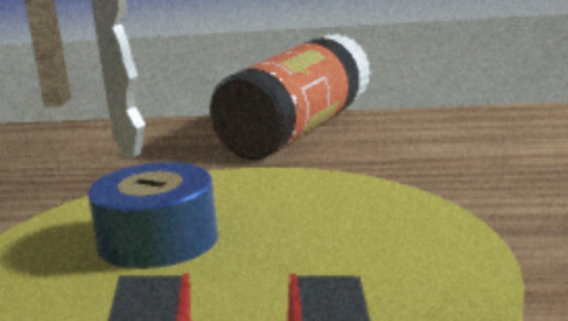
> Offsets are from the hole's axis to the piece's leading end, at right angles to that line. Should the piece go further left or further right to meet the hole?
right

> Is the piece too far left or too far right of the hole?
left

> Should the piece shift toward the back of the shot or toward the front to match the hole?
Toward the back

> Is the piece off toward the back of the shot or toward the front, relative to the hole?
Toward the front
